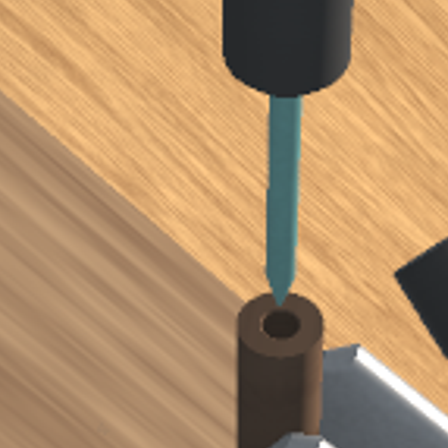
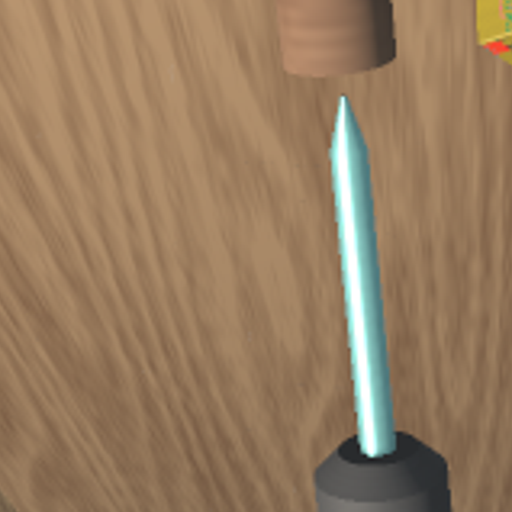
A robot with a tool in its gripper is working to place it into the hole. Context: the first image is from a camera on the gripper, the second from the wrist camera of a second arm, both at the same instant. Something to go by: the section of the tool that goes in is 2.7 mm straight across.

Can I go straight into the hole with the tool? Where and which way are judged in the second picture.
Yes. It's lined up and straight, so slide it straight in.
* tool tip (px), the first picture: (279, 304)
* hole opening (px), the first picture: (280, 323)
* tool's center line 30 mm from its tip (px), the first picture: (286, 50)
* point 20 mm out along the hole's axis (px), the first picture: (283, 165)
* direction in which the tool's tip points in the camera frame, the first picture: [-0.04, 0.70, 0.71]
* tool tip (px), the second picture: (343, 95)
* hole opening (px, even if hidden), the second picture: (339, 60)
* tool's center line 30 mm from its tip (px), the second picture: (381, 474)
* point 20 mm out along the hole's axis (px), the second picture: (366, 321)
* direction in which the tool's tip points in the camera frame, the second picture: [-0.10, -0.93, -0.36]
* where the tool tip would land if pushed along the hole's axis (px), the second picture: (340, 60)
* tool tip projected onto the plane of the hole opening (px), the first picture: (279, 323)
